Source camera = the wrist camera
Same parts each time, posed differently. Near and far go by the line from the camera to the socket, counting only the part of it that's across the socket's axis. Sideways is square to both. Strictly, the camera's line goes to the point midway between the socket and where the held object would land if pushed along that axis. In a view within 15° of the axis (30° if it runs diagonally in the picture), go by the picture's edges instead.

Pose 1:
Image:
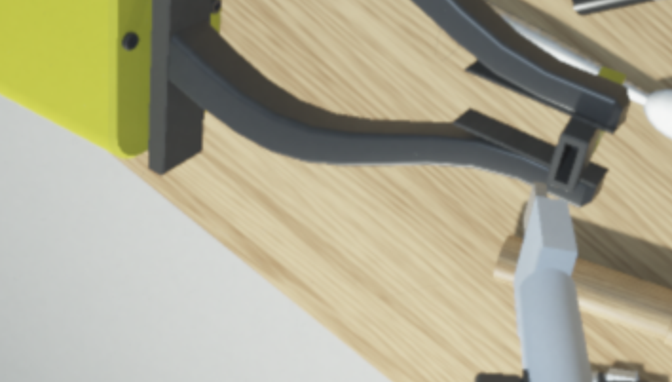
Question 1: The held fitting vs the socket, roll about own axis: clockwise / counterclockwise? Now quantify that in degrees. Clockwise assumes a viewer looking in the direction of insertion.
1.4° counterclockwise

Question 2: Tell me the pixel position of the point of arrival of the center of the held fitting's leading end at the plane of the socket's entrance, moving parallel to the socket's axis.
(552, 170)

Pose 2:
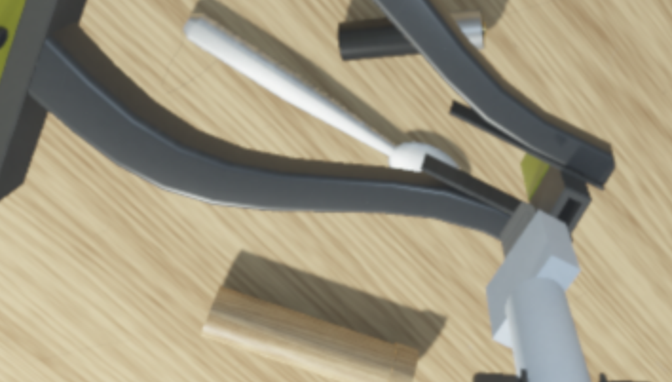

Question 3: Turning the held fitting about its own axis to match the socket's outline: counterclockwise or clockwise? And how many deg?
4.4° counterclockwise

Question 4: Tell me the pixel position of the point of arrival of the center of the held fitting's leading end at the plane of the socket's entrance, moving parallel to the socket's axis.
(516, 219)

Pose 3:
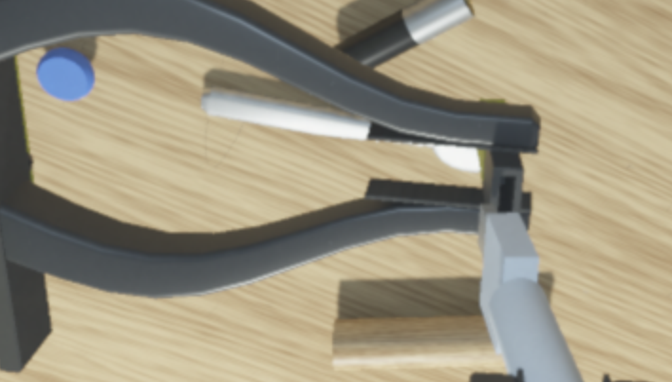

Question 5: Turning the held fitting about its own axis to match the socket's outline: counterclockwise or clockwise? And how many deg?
0.0°

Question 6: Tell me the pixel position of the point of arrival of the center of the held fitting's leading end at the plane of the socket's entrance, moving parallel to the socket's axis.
(483, 214)

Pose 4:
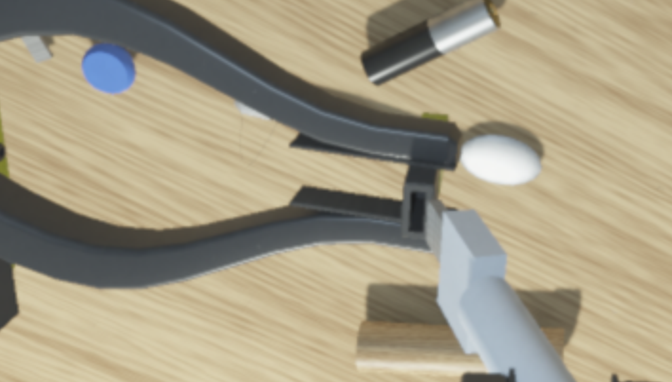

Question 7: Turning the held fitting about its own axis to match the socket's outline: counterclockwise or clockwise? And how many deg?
0.0°

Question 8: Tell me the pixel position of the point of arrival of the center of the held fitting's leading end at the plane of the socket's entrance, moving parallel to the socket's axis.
(434, 208)

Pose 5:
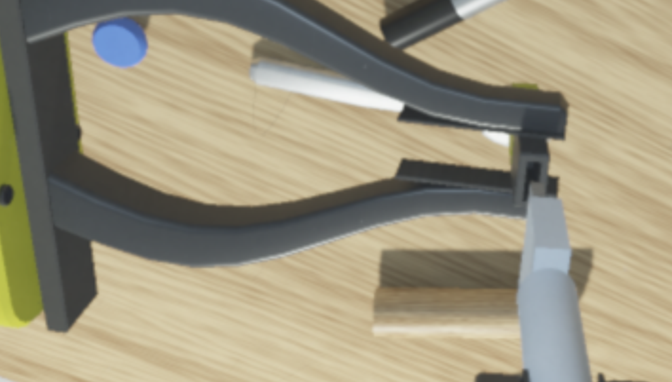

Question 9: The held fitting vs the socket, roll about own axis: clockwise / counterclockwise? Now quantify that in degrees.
0.0°

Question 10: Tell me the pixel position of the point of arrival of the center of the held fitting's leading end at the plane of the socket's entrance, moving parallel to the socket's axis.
(532, 182)

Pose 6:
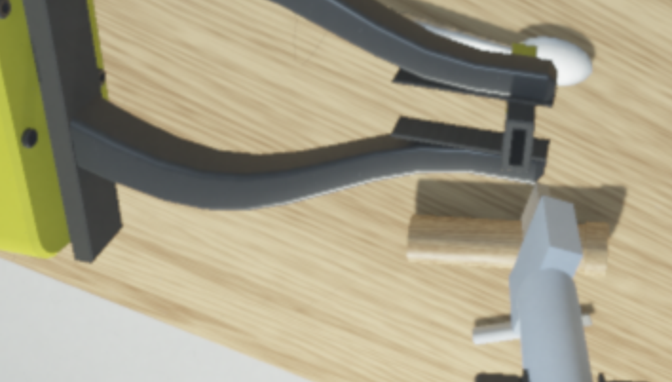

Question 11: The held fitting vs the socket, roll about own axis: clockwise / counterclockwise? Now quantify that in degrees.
13.6° clockwise

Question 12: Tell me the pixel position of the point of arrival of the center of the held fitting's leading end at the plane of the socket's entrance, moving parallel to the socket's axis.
(535, 154)

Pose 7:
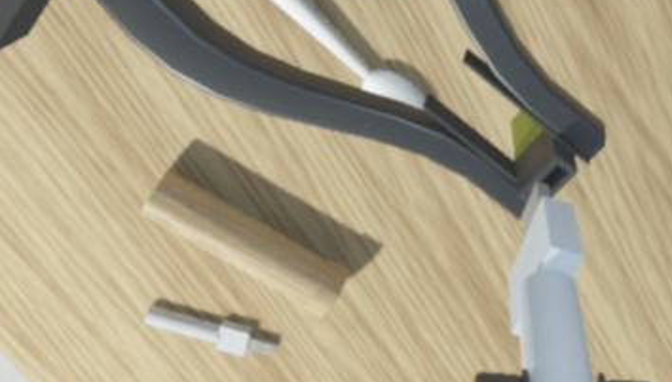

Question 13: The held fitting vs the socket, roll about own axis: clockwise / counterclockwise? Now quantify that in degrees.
21.0° counterclockwise

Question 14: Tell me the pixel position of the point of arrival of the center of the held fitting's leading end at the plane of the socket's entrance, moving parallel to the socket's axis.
(530, 170)

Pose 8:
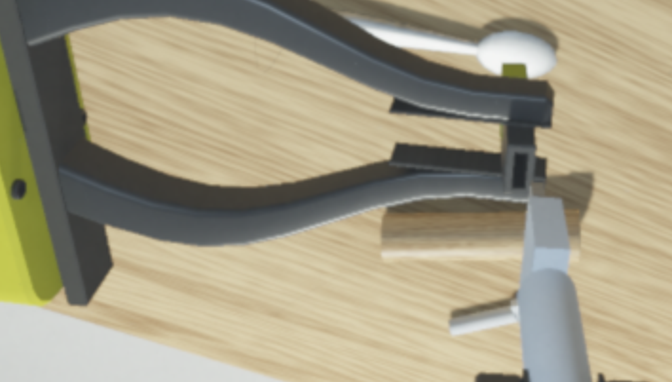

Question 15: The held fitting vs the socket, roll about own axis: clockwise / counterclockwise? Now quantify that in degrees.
1.1° clockwise

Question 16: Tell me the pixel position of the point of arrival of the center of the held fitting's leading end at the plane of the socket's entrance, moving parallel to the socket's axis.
(529, 156)
